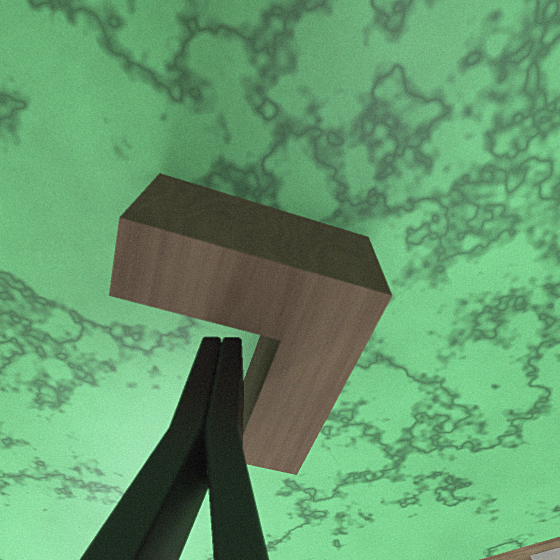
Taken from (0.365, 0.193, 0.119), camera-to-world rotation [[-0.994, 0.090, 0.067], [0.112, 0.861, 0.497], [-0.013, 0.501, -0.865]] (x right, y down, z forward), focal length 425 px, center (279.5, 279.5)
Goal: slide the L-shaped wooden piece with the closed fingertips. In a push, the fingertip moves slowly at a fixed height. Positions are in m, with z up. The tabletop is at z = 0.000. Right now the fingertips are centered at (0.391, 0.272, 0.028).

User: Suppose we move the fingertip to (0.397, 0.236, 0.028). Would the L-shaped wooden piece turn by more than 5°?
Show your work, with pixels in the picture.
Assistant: The push goes from (223, 367) to (172, 255).
In the picture, it goes mostly up.
The center of mass is at (271, 315). Projected to the push's height, it's at (269, 340).
The push's line passes left of the center of mass.
Pushing up, left of the center of mass, turns it clockwise.
Answer: Yes

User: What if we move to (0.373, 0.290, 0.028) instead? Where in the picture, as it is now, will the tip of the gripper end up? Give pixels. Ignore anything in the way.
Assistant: (291, 410)

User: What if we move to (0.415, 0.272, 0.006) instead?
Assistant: (160, 328)
